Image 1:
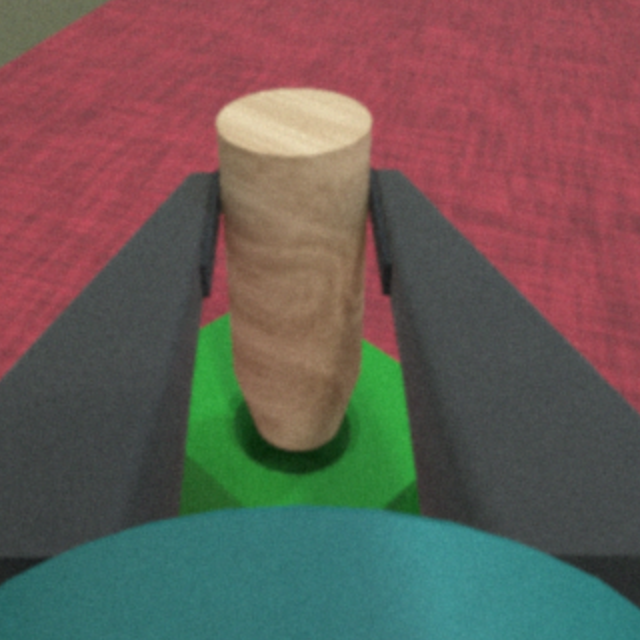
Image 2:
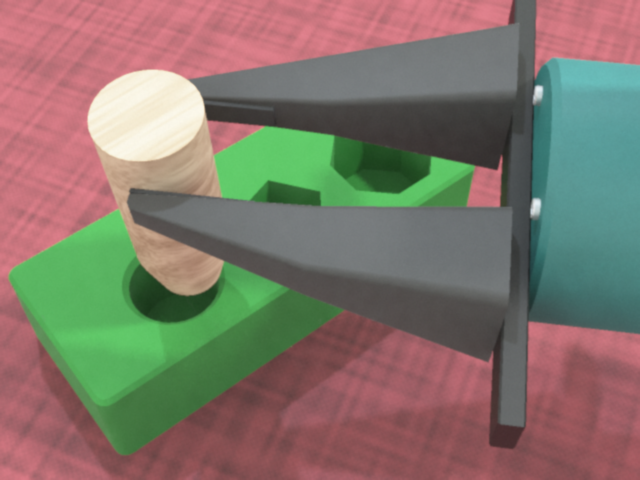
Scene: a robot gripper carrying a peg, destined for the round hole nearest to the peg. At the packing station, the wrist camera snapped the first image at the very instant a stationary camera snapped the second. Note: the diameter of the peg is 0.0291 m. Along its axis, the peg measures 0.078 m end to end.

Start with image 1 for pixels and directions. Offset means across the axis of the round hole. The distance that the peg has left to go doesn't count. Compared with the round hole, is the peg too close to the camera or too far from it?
Too close

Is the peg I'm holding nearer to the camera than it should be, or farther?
It's nearer than it should be.

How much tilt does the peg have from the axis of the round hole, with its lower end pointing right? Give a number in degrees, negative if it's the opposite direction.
+5

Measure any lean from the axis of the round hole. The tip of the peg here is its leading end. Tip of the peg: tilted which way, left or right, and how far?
5° to the right
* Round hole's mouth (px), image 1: [292, 420]
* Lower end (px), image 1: [298, 416]
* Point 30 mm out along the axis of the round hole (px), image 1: [303, 328]
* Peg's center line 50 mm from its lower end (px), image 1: [295, 244]
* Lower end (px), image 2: [190, 267]
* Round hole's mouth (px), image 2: [173, 280]
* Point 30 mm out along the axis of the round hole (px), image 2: [160, 225]
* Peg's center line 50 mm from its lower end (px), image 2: [164, 178]
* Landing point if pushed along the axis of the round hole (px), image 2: [193, 281]
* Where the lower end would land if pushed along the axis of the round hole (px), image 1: [295, 440]

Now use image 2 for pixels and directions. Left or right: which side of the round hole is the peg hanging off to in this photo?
right

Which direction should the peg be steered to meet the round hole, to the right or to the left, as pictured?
It should be steered to the left.
